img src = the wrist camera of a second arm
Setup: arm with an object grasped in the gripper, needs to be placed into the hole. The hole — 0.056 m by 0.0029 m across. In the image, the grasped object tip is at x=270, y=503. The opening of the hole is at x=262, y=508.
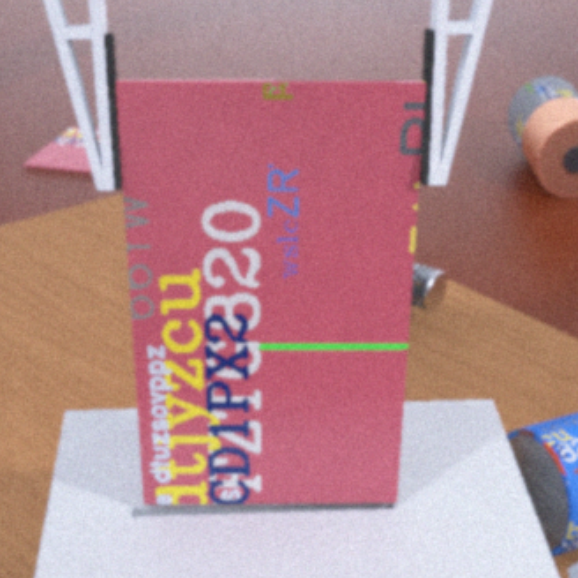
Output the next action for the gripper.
Tilt the object's rear end 4 degrees nearer to the camera, pivoting on its tip. Move the object 2 mm to the left. Then slide it straight in.
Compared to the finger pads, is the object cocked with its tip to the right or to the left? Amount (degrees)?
1 degree left
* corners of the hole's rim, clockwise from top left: x=131, y=508, x=392, y=500, x=393, y=508, x=131, y=515
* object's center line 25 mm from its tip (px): x=270, y=397
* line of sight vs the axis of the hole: 55 degrees
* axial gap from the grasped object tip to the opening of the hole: 1 mm
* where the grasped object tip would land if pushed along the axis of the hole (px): x=270, y=508
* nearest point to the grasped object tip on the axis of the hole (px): x=262, y=503
